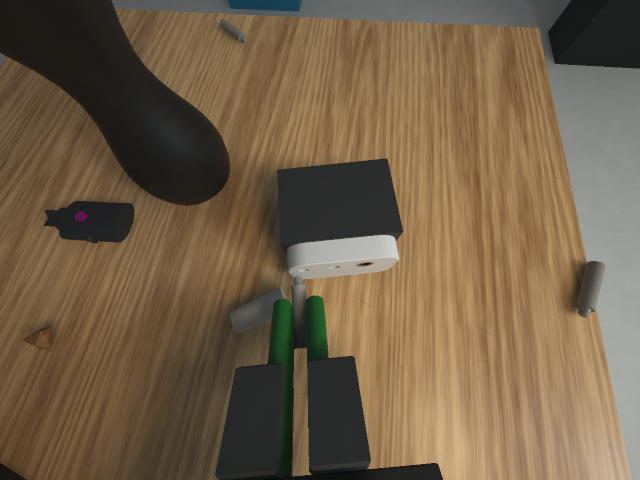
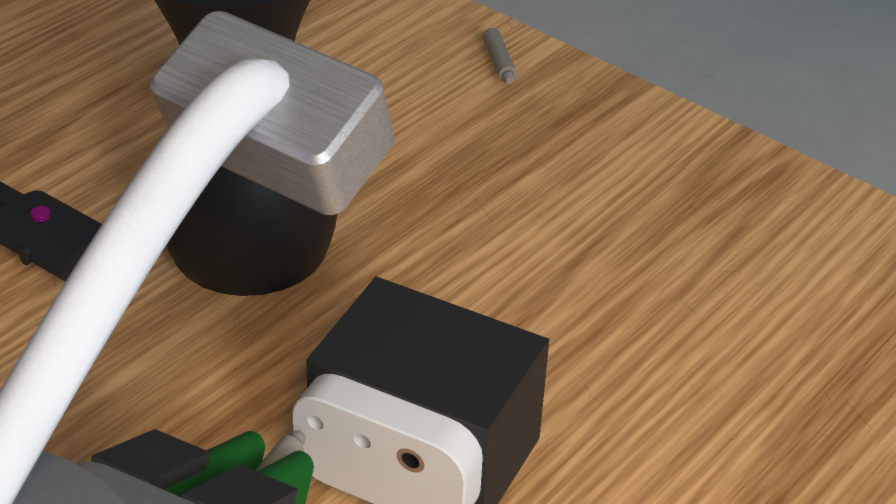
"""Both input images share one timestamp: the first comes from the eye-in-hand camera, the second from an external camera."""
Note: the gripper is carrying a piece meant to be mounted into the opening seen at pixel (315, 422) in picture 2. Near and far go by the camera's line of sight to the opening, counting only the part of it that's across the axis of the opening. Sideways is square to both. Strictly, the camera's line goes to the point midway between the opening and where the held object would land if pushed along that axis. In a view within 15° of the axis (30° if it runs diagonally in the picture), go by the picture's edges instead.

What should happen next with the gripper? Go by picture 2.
Move the piece 1.3 mm right and 7.2 mm to the near side. Then push it straight in.
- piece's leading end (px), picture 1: [297, 277]
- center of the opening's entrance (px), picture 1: [303, 270]
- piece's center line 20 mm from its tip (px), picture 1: [300, 313]
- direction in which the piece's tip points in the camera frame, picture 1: [-0.10, -0.93, 0.34]
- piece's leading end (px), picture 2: [300, 434]
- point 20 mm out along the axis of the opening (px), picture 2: [282, 464]
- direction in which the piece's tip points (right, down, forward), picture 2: [0.44, -0.55, 0.71]
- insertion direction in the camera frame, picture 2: [0.45, -0.57, 0.69]
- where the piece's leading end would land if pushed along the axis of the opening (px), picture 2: [303, 430]
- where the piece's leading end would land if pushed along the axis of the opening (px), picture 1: [297, 273]
